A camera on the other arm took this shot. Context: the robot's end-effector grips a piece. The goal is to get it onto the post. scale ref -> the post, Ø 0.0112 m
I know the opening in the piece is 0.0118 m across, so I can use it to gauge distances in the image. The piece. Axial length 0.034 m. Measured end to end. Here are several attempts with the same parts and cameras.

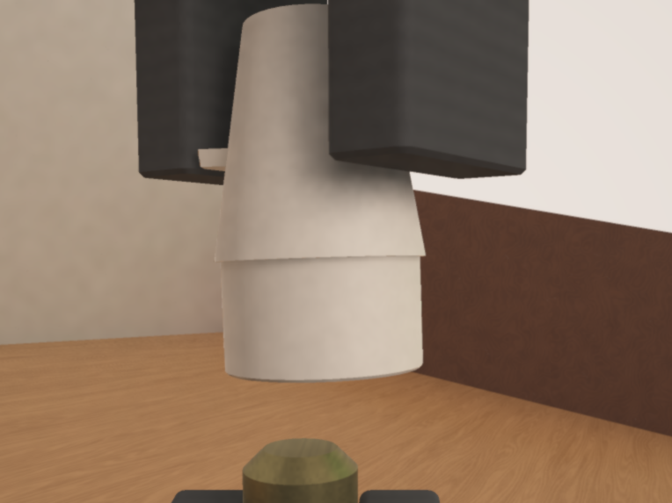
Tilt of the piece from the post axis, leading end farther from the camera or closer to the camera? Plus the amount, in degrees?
1° closer
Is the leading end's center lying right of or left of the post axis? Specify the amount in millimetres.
2 mm right
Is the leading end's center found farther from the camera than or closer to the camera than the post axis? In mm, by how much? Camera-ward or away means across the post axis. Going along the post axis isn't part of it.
4 mm farther

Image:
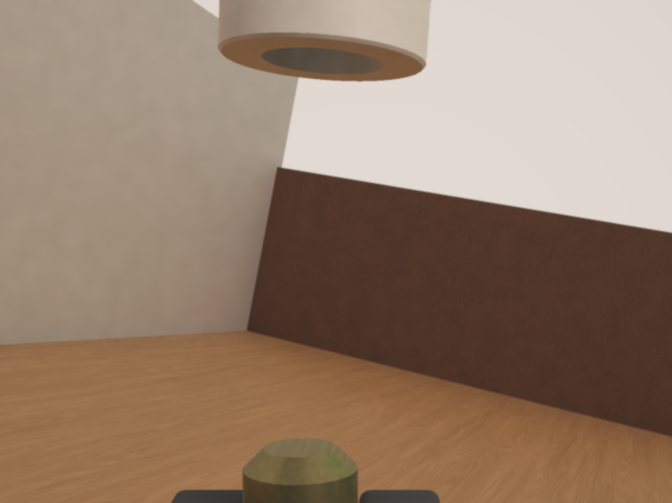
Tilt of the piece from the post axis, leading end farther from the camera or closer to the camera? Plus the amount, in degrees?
3° farther
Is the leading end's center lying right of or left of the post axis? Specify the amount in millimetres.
2 mm right
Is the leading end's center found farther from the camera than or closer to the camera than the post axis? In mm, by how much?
3 mm farther

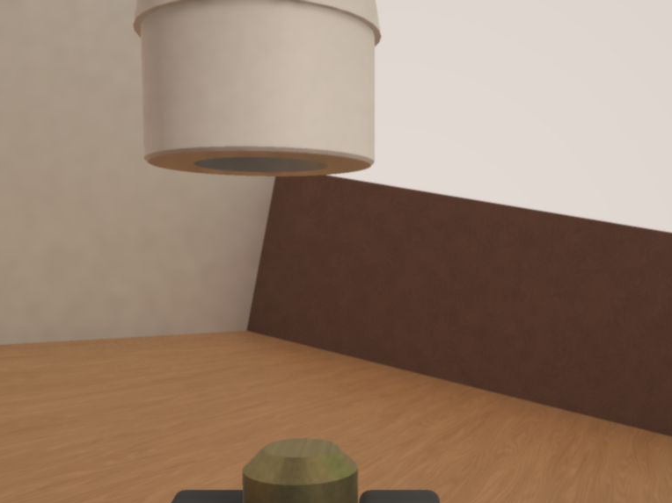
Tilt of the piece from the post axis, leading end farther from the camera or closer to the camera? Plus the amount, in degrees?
0°
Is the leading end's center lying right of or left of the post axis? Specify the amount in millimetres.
3 mm left
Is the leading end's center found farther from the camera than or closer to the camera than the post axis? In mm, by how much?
3 mm closer

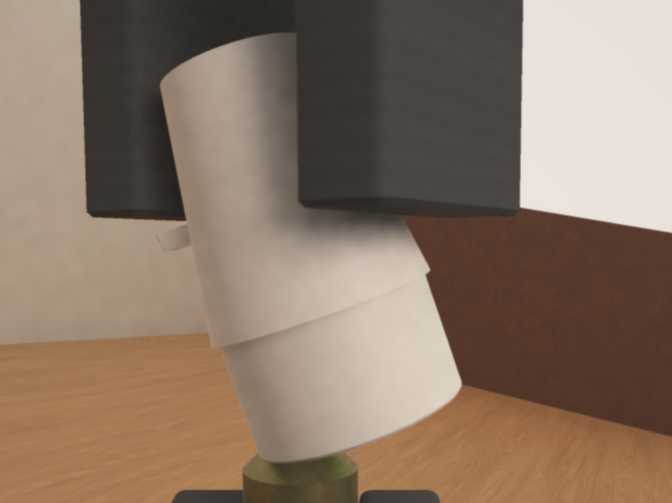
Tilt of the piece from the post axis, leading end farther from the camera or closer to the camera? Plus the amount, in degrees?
1° farther
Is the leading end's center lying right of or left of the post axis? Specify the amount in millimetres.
6 mm right
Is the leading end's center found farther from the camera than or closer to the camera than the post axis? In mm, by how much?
2 mm closer
